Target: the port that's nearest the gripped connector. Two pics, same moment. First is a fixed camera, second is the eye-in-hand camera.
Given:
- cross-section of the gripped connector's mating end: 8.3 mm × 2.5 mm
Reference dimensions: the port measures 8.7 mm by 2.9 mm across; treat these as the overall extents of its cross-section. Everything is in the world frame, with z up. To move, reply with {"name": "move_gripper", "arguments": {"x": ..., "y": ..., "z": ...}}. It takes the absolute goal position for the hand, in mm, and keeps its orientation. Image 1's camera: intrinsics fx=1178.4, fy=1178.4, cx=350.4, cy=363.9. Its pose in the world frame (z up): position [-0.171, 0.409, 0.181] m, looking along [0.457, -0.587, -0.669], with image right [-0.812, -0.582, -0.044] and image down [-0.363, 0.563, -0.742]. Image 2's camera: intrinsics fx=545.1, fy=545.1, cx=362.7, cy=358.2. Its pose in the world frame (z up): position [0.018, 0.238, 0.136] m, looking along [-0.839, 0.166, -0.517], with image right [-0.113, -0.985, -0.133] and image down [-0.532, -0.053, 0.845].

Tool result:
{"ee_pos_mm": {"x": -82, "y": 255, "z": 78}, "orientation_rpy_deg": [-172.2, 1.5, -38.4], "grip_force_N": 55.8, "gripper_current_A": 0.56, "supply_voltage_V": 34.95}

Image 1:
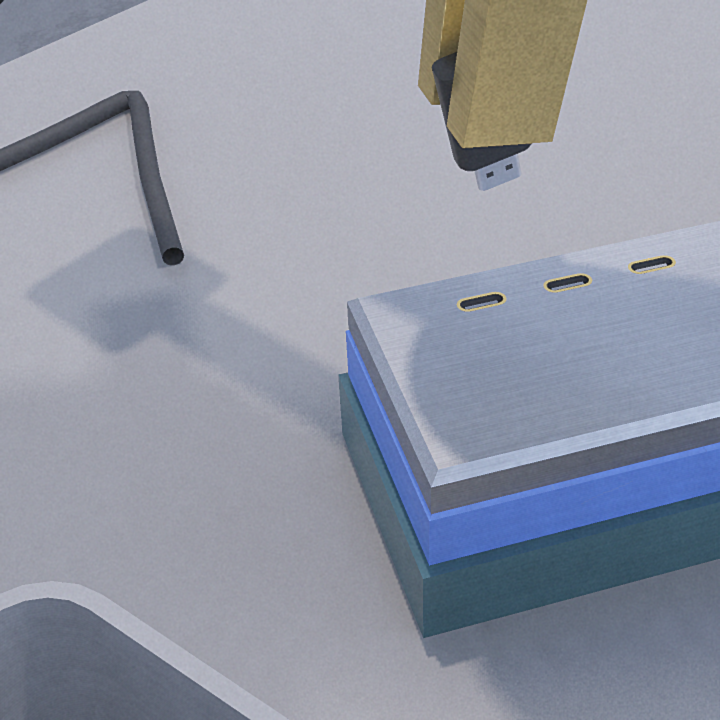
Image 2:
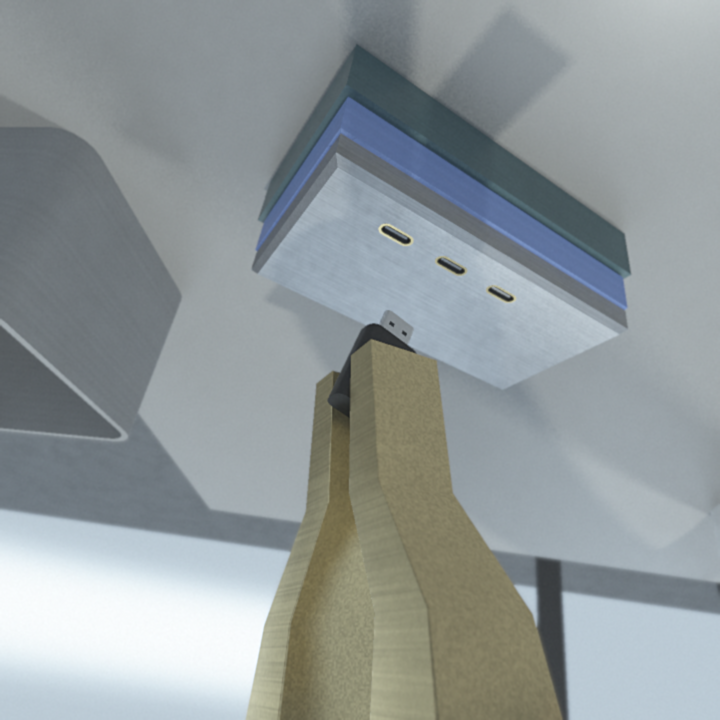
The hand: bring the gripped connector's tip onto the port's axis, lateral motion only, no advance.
{"name": "move_gripper", "arguments": {"x": -81, "y": 258, "z": 78}}
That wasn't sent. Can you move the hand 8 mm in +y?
{"name": "move_gripper", "arguments": {"x": -82, "y": 263, "z": 78}}
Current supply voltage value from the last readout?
34.95 V
